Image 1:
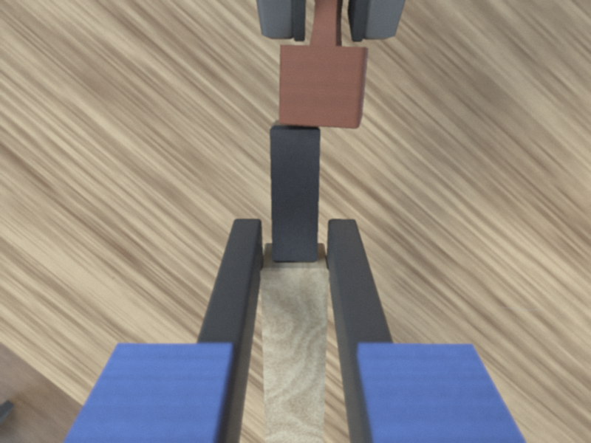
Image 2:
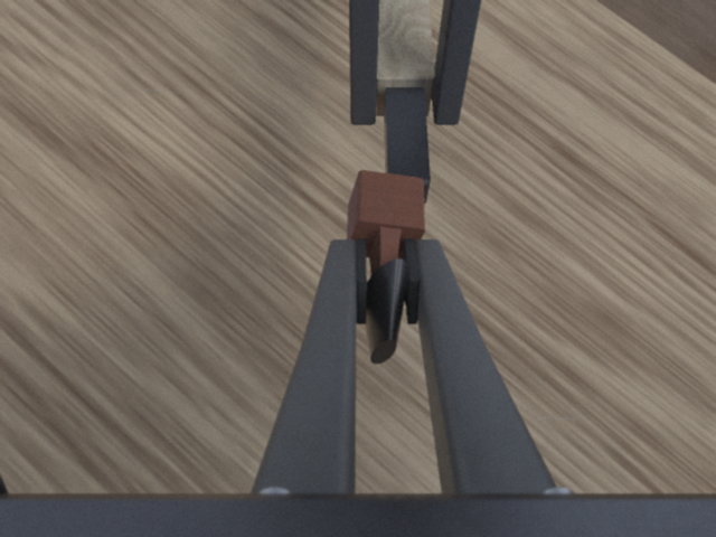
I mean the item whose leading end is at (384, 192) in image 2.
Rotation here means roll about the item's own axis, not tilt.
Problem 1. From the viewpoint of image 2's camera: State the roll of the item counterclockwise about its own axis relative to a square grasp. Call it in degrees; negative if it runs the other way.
-11.1
